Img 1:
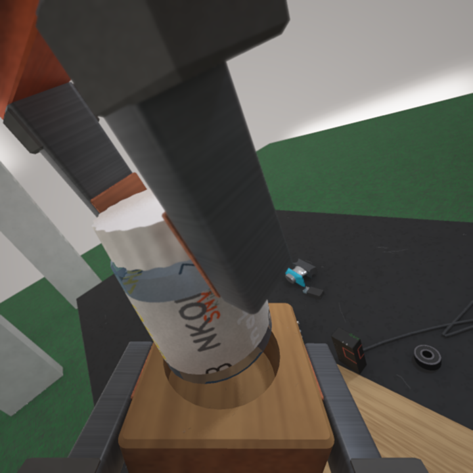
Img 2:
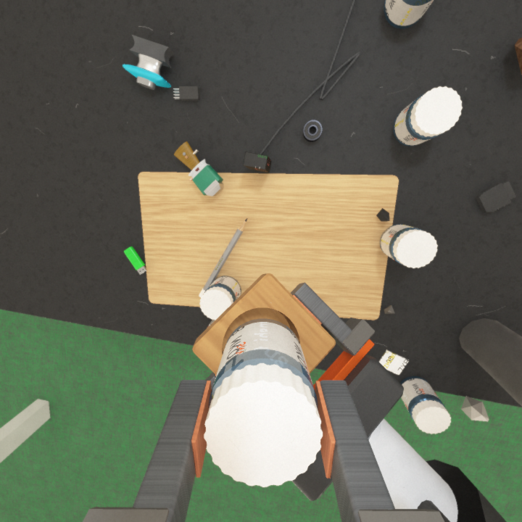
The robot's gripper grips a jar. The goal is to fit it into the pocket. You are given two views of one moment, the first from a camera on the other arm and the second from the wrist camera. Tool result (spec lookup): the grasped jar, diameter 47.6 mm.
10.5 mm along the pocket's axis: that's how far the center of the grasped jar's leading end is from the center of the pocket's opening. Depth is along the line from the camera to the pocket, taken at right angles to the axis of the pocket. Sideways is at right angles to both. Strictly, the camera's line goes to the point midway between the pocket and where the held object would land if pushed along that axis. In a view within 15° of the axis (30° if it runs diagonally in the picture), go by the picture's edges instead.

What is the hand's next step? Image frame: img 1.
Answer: Tilt the jar's back end 15.1 deg right, pivoting on its leading end. Then push it straight in.

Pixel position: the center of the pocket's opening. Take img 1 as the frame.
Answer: [222, 347]

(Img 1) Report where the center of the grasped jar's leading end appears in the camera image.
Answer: [218, 331]

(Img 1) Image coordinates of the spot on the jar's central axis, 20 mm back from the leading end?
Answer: [205, 297]

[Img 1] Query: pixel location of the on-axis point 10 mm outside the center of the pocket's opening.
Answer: [222, 331]

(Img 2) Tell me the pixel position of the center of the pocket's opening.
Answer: [262, 347]

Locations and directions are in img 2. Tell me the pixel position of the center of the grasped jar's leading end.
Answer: [263, 354]

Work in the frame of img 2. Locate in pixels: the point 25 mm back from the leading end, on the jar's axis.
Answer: [263, 377]

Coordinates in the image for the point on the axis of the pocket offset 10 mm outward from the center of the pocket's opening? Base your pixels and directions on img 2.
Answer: [264, 351]

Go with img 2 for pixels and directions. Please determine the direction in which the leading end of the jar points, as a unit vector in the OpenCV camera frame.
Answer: [0.01, -0.14, 0.99]

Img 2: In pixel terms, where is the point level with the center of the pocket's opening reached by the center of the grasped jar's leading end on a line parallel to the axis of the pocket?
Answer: [260, 349]

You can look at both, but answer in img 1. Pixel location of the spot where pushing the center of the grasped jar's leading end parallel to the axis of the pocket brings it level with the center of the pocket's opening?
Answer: [218, 348]

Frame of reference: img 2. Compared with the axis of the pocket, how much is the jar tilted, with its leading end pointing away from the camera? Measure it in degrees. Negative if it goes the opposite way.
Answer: -5.9

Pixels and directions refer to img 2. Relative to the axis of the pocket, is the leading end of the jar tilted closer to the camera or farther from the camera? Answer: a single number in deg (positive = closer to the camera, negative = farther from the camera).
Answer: 5.9
